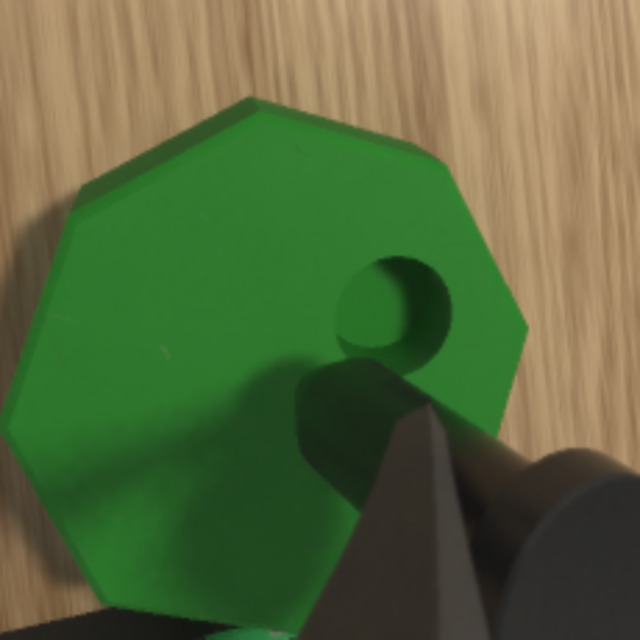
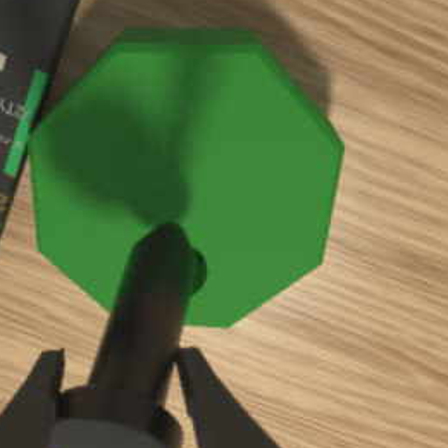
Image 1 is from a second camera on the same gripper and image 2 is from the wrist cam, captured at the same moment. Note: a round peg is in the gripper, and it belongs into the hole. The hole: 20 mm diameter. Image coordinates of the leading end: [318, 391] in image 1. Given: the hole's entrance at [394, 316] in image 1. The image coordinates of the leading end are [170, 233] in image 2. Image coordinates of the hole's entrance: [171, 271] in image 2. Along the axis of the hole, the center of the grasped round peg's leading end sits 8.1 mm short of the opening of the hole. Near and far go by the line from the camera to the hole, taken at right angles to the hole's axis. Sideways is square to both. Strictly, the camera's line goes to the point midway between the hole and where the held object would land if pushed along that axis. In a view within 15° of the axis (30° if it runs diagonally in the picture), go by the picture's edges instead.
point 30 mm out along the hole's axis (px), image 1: [444, 390]
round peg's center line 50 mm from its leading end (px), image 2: [124, 398]
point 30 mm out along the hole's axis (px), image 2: [166, 334]
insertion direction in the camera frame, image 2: [0.12, -0.53, 0.84]
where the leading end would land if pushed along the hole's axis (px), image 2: [172, 220]
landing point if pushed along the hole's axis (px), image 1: [310, 371]

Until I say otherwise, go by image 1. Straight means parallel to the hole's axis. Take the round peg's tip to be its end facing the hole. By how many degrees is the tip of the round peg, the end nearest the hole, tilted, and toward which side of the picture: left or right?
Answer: 15.9° to the left

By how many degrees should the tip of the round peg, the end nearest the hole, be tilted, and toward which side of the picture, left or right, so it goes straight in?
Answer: 15.9° to the right

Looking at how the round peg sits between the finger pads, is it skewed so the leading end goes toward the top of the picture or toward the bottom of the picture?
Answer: up

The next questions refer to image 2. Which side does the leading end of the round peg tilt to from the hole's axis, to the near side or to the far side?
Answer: near side

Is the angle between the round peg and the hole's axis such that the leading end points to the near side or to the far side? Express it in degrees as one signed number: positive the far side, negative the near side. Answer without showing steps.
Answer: -16.2
